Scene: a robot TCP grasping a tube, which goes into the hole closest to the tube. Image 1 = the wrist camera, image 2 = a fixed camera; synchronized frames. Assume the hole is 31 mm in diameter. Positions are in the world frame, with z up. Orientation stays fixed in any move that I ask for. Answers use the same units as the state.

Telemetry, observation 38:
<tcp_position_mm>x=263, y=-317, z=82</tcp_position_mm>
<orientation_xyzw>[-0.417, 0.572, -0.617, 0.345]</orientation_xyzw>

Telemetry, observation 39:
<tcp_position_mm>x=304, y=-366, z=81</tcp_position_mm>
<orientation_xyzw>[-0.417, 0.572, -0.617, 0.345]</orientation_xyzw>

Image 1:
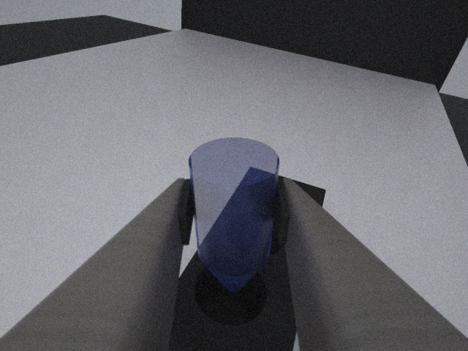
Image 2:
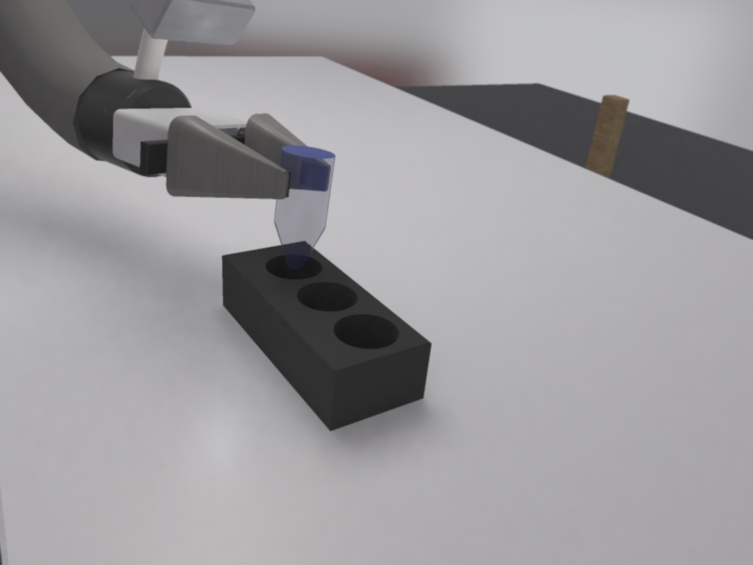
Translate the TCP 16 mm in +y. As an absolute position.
x=304, y=-350, z=81
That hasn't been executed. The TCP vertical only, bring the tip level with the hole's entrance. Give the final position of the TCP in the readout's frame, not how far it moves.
x=304, y=-366, z=80
